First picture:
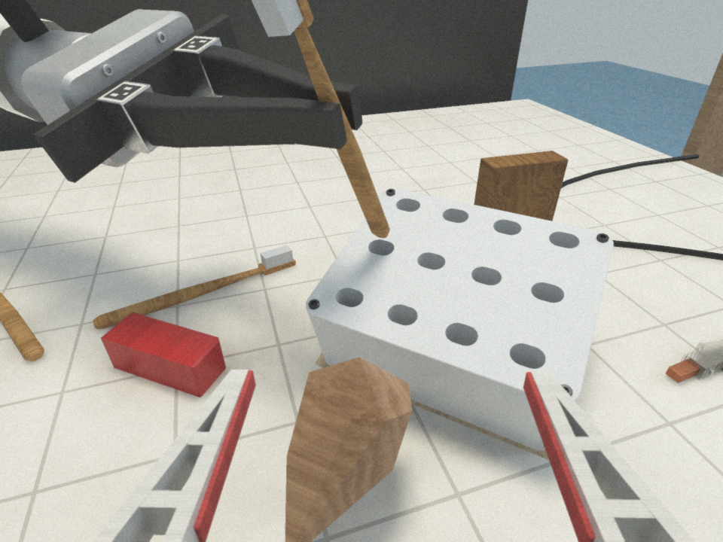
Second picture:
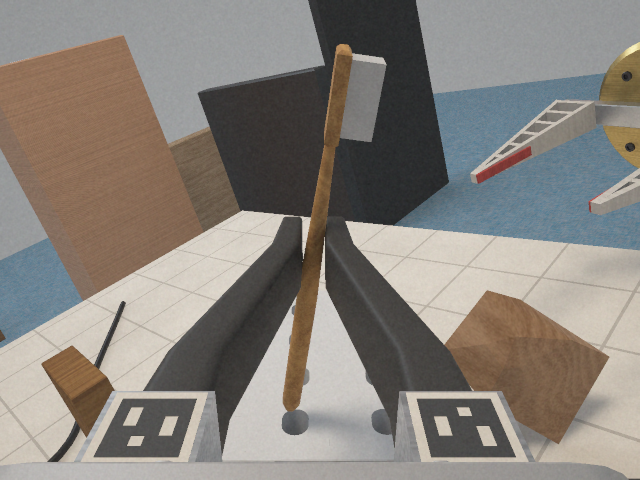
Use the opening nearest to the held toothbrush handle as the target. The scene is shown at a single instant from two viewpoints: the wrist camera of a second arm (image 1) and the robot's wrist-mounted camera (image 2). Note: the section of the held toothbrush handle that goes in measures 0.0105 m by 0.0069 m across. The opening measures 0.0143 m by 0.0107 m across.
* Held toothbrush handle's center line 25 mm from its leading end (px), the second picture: x=297, y=358
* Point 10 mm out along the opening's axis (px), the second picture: x=294, y=402
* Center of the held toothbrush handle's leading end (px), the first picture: x=382, y=234
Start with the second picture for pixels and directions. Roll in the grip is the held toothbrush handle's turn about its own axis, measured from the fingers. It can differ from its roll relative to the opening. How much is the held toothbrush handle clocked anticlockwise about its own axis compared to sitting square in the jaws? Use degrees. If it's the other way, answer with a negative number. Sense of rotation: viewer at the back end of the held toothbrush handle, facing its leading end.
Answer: 0
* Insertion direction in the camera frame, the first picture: [0.13, 0.66, 0.74]
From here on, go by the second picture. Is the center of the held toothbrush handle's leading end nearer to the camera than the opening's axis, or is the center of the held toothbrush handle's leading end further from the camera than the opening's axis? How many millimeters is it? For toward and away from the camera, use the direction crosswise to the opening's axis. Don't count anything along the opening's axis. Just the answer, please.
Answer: 0.8 mm further
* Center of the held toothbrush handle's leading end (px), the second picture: x=290, y=405
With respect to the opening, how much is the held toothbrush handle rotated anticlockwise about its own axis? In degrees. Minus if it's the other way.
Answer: 0
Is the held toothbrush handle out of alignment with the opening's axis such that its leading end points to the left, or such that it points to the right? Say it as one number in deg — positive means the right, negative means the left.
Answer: -7
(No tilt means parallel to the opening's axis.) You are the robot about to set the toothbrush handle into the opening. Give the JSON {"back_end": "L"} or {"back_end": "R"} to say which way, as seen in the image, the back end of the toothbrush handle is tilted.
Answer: {"back_end": "R"}
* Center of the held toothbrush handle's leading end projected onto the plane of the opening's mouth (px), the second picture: x=290, y=420
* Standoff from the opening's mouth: 7.8 mm
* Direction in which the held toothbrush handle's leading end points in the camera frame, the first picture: [0.29, 0.58, 0.76]
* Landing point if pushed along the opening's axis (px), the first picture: x=383, y=245
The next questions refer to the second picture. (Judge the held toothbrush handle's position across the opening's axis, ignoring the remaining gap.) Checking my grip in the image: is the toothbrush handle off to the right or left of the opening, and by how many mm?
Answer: Left, 1.8 mm
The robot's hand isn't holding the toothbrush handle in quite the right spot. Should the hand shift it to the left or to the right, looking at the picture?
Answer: It should shift it to the right.
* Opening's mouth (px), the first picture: x=381, y=247
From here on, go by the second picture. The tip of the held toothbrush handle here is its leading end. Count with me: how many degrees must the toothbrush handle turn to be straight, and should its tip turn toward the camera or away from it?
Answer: 7 degrees, toward the camera.
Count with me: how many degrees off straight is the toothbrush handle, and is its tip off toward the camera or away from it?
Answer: 7 degrees, away from the camera.
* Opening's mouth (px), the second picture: x=295, y=421
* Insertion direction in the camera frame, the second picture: [0.00, 0.91, 0.41]
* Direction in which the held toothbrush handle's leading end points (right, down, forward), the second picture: [-0.14, 0.85, 0.50]
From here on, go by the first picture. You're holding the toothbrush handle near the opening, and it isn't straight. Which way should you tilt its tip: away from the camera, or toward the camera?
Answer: toward
